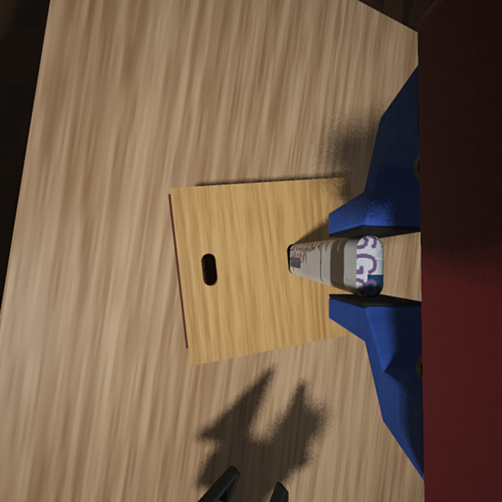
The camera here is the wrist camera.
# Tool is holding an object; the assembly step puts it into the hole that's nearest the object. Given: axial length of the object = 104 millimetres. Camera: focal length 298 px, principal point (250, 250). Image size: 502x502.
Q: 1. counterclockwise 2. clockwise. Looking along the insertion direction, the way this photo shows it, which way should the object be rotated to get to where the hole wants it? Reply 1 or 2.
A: 1

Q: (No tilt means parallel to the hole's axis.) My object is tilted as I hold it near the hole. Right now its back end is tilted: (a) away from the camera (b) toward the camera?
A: b

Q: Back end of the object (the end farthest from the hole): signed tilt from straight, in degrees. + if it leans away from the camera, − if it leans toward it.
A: -9.1°

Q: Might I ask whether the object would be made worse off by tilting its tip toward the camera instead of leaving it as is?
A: No
